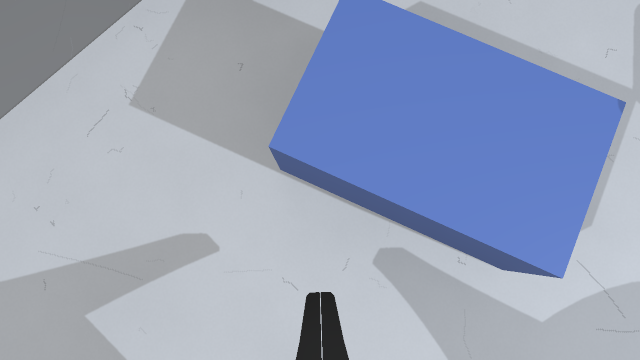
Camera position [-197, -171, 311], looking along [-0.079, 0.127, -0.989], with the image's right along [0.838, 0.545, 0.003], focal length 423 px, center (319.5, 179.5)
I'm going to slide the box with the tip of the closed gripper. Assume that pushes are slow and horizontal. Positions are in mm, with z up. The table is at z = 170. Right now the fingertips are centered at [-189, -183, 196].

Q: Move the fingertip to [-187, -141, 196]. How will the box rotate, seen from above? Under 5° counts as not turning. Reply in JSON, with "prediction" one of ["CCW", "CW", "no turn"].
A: {"prediction": "no turn"}

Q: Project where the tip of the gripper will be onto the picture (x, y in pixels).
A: [408, 170]

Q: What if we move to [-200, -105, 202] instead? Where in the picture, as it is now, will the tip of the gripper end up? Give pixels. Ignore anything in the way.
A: [442, 33]

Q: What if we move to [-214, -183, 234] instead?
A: [206, 245]

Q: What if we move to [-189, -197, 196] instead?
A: [291, 342]
